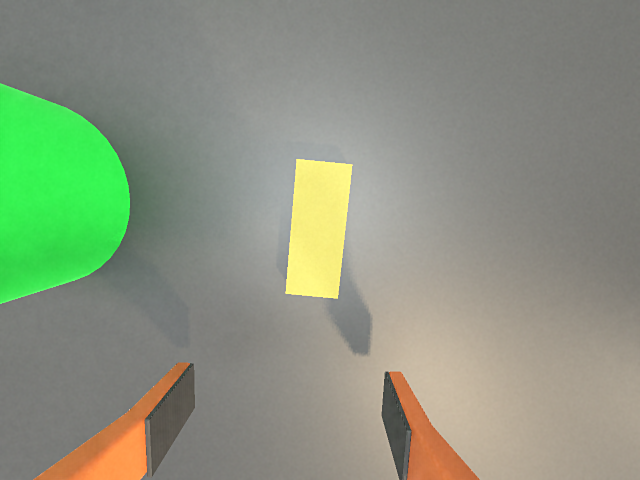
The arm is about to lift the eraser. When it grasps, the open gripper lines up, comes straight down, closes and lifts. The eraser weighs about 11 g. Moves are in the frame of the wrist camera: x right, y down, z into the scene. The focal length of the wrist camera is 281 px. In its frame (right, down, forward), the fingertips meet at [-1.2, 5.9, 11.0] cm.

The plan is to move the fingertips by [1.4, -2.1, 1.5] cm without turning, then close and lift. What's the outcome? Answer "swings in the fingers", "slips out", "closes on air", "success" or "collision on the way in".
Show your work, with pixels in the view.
Open fingertips: [241, 320] and [406, 327]
Their height above the table: 0.2 cm
Way in: clear.
Between the pads: nothing. They close 0.6 cm to the side of it.
Answer: closes on air

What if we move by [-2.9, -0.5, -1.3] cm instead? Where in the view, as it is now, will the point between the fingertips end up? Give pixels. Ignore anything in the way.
[200, 395]

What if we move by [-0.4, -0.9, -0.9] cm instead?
[275, 376]

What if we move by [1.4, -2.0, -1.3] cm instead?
[325, 351]

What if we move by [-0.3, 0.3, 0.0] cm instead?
[282, 397]
